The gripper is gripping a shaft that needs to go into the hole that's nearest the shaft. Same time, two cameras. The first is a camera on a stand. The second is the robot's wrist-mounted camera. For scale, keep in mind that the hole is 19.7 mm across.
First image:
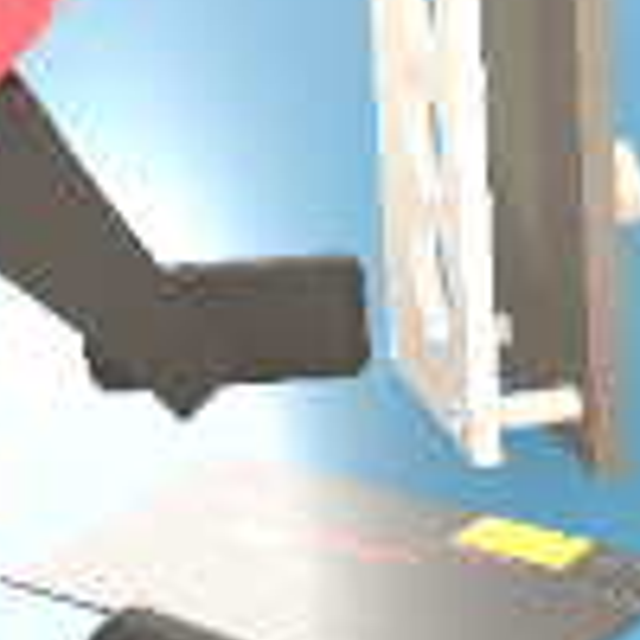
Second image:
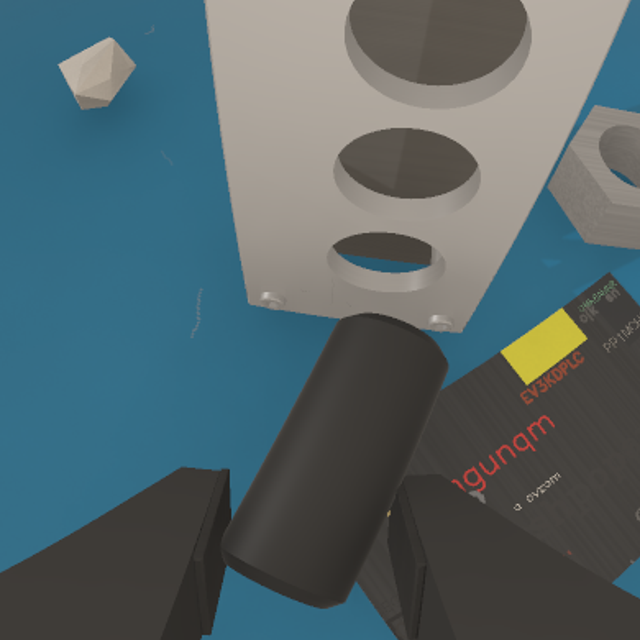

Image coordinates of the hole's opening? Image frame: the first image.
[430, 275]
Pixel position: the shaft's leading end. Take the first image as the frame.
[366, 313]
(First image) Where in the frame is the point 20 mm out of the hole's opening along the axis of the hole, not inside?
[305, 294]
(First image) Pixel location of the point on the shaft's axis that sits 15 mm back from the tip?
[268, 320]
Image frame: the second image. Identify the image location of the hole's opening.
[386, 264]
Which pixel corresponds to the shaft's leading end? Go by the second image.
[396, 338]
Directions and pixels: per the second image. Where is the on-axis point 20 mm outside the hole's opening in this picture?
[374, 379]
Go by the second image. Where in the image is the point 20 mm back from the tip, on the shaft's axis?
[344, 449]
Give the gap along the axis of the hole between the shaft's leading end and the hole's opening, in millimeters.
11
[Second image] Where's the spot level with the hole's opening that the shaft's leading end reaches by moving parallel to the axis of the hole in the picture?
[401, 277]
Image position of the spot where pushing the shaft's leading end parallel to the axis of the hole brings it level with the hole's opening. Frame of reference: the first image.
[437, 303]
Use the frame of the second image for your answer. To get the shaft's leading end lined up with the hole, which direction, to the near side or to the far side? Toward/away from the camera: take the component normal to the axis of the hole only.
Near side
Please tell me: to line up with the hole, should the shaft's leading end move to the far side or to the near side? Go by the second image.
Near side
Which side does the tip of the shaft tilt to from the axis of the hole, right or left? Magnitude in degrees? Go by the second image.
17.3 deg right
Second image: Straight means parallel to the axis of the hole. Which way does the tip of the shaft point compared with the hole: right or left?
Right
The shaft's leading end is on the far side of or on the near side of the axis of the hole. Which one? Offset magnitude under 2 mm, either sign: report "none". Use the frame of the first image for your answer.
none
